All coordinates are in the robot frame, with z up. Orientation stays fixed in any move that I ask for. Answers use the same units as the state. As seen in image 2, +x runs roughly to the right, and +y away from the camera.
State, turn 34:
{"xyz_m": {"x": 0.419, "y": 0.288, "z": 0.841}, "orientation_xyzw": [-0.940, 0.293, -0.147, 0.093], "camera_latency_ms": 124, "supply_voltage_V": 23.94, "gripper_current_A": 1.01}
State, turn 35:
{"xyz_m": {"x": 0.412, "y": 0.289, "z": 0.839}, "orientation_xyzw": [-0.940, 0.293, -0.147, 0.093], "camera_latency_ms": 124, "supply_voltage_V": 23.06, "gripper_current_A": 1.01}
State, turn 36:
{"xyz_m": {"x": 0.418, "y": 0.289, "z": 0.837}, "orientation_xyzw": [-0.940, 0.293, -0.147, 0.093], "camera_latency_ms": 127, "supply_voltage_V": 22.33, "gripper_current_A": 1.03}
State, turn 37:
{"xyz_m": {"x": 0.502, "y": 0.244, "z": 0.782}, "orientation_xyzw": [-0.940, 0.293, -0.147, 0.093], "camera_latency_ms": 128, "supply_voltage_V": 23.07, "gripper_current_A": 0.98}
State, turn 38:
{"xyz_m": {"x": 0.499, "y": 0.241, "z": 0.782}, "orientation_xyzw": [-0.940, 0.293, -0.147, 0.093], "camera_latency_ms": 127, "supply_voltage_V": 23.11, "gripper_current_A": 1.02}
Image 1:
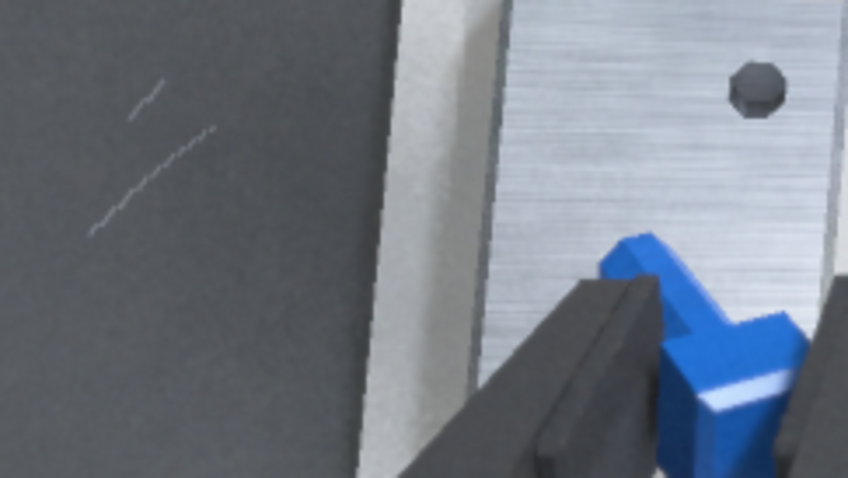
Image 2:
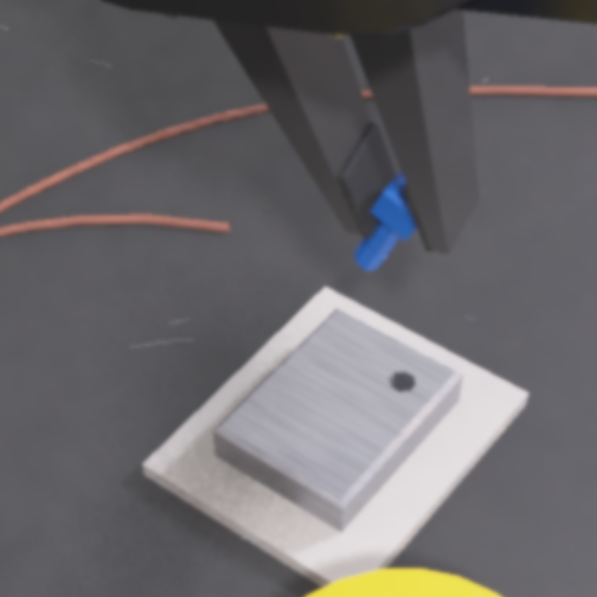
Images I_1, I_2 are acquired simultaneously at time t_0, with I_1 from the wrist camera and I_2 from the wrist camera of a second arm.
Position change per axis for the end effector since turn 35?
{"x": 0.087, "y": -0.048, "z": -0.057}
